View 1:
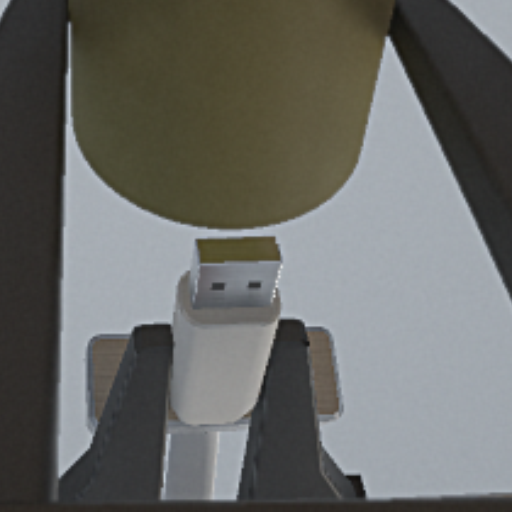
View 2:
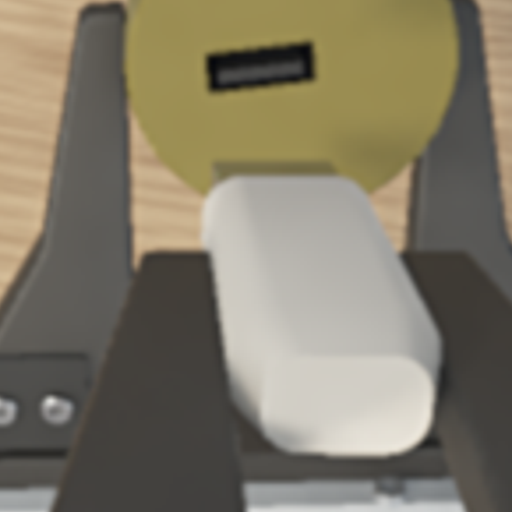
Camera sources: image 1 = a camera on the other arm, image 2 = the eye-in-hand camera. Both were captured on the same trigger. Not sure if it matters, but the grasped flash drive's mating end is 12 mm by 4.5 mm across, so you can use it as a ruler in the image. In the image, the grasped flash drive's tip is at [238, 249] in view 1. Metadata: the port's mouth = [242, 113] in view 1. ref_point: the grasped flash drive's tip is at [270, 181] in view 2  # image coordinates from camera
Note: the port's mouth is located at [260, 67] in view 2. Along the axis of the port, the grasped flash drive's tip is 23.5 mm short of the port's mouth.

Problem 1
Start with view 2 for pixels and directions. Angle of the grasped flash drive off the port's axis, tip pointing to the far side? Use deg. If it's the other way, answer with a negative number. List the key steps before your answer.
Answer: Tip at [270, 181]
30 mm back along its center line: [313, 306]
If it were straight, that would be at [304, 331]
The difference has a component of 22.4 px to the near side
At about 10.83 px/mm, that's 22.4 / 10.83 = 2.1 mm
Its tail end leans asin(2.1 / 30) = 4° that way, so its tip points to the far side
Answer: +4
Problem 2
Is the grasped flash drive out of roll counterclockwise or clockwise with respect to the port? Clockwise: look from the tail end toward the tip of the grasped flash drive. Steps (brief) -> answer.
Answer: Across its tip, its midline runs from [211, 181] to [330, 181]
Matched to the port, that would run from [211, 188] to [330, 173]
So it's rolled about 8° clockwise
Answer: Clockwise
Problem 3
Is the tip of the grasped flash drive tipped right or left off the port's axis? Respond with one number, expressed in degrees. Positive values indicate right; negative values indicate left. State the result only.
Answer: -2
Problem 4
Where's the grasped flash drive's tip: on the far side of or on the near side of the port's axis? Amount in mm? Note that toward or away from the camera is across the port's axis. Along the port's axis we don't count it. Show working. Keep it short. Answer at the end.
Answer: View 2: tip at [270, 181], port at [260, 67]
View 1: tip at [238, 249], port at [242, 113]
Let g be the gap along the axis, d the offset away from view 2's camera, and s the offset to the right in view 2
s ≈ -1.7 mm
In view 2 it looks 11.3 mm out along the axis: 0.34 g + 0.94 d + 0.01 s = 11.3
In view 1 it looks 19.1 mm out along the axis: 0.71 g + 0.71 d - 0.01 s = 19.1
Solving: g = 23.2 mm, d = 3.6 mm
Answer: 3.6 mm to the far side
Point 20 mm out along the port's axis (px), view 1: [230, 212]
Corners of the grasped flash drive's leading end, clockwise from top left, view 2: [211, 159], [332, 160], [329, 202], [210, 202]
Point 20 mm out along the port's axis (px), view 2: [277, 133]
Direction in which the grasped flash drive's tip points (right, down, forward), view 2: [0.01, -0.33, 0.94]
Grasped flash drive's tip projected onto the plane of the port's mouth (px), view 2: [252, 98]
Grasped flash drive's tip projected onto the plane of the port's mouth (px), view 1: [253, 134]
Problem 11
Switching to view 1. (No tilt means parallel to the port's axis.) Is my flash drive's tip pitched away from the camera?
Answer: No.
